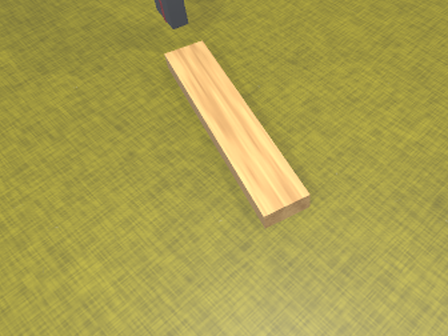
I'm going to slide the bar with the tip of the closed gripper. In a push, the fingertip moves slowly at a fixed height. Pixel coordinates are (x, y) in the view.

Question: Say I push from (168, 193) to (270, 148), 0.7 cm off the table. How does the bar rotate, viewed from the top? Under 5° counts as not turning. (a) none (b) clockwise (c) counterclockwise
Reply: c
